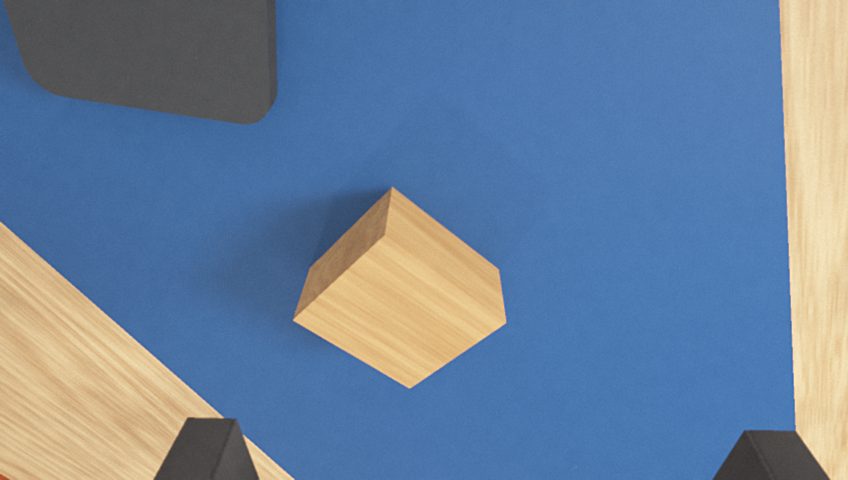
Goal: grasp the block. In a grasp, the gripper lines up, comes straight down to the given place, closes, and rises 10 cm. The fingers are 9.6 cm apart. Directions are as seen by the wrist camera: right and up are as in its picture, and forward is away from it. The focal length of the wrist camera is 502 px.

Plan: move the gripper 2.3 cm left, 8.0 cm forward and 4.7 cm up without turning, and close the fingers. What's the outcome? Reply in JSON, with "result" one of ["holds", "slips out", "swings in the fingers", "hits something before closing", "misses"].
{"result": "slips out"}

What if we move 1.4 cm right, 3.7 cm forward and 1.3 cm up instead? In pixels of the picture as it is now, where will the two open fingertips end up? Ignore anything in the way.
(343, 350) and (692, 356)

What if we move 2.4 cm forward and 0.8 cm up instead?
(282, 377) and (665, 385)

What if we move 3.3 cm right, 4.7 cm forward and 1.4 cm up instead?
(413, 337) and (738, 343)
